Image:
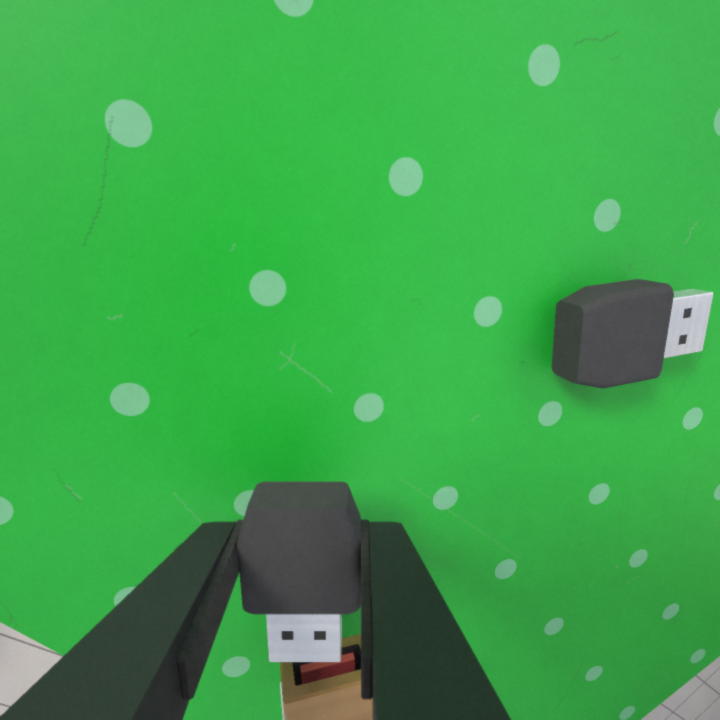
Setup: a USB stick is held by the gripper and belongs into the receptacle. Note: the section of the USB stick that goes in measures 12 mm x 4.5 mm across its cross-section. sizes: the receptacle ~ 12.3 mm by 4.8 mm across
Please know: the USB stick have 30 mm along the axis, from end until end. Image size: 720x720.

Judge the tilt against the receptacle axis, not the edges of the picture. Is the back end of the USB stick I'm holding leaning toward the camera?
No.

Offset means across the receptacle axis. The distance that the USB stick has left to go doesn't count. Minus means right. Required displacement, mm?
-3.6 mm

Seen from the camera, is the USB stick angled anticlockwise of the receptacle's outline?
No

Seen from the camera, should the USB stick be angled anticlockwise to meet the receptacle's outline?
Yes
